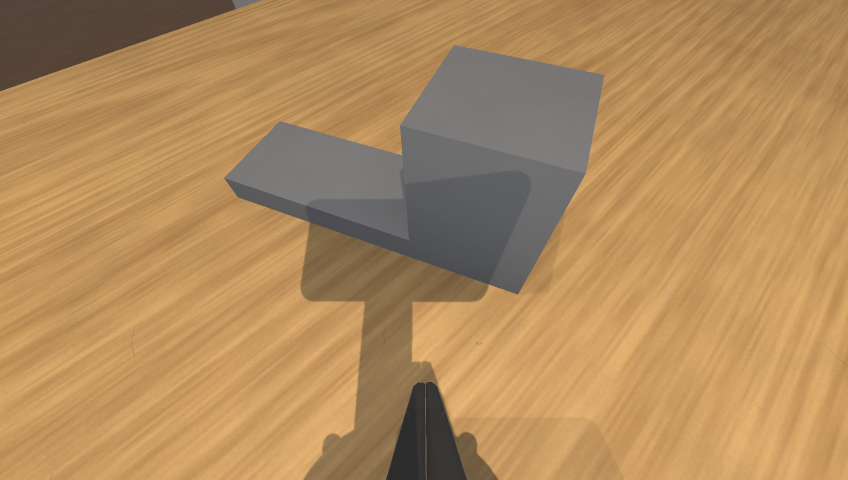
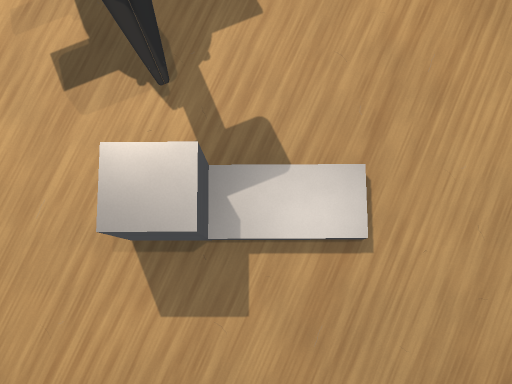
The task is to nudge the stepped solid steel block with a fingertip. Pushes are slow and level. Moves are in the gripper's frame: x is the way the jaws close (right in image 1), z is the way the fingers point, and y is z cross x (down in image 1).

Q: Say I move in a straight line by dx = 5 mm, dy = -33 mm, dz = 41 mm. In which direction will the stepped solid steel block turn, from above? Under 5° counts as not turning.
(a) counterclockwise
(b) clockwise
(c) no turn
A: c

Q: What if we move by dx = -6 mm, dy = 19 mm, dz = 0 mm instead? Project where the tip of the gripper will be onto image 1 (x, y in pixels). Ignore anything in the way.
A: (403, 441)

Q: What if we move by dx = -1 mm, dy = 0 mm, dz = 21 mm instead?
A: (420, 341)

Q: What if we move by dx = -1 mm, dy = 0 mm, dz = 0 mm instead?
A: (421, 387)

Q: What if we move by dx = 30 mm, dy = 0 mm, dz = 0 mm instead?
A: (536, 385)
